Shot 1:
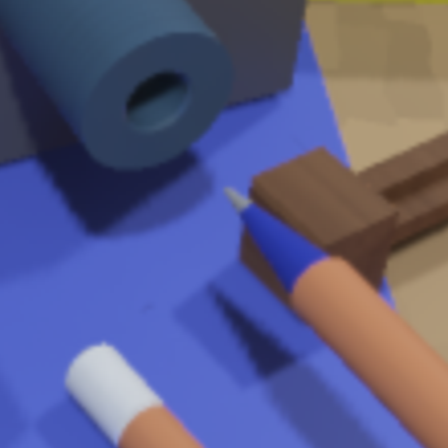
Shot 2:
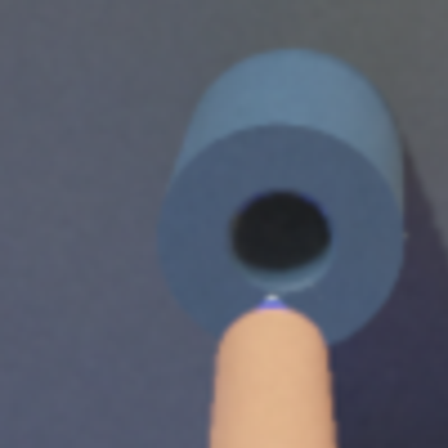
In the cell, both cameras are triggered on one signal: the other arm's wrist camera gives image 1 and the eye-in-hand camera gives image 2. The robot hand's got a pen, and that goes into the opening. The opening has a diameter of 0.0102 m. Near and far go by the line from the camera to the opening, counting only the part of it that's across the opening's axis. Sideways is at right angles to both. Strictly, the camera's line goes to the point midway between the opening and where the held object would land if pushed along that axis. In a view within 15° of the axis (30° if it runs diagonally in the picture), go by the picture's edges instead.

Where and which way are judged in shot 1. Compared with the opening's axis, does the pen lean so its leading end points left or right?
Left
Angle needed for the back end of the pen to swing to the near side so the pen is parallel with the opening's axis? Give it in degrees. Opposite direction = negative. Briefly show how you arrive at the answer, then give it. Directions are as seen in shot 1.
If it were straight, the pen would be seen about 53° from end-on
It's seen about 51° from end-on
Its back end leans 53 - 51 = 2° to the near side, so its leading end points to the far side
So: -2
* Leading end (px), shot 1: (226, 189)
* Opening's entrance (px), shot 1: (158, 101)
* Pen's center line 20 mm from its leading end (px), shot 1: (310, 277)
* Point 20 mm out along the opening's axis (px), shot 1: (227, 190)
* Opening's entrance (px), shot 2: (281, 240)
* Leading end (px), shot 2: (272, 300)
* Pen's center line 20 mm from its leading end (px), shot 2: (272, 354)
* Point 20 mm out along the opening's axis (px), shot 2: (272, 300)
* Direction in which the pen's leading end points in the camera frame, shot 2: [-0.23, -0.19, 0.95]
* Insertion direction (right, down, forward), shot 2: [-0.18, -0.26, 0.95]
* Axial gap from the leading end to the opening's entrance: 19.7 mm
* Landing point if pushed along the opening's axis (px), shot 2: (281, 241)
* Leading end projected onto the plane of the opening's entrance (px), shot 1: (158, 102)
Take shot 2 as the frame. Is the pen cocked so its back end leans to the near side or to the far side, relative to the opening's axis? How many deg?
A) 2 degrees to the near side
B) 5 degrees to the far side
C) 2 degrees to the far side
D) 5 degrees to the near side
D
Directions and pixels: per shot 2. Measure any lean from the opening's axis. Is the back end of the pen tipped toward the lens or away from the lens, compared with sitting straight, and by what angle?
Toward the lens, 5°
